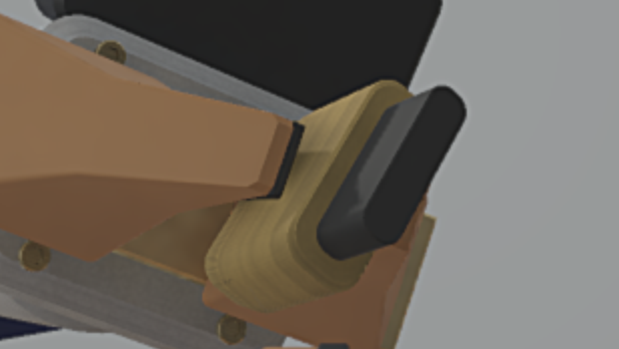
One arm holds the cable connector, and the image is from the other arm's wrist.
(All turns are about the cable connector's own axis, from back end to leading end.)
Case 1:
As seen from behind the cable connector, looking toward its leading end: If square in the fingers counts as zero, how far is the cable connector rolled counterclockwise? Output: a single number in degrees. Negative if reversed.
17
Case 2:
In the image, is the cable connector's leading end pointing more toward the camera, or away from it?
Toward
